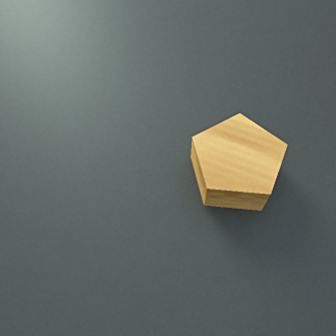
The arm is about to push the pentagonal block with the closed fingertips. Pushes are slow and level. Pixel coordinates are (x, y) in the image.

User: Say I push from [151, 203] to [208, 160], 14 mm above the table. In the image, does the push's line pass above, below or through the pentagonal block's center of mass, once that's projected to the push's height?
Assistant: Above it

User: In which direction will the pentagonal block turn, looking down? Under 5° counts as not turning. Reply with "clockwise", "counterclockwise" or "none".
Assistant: clockwise
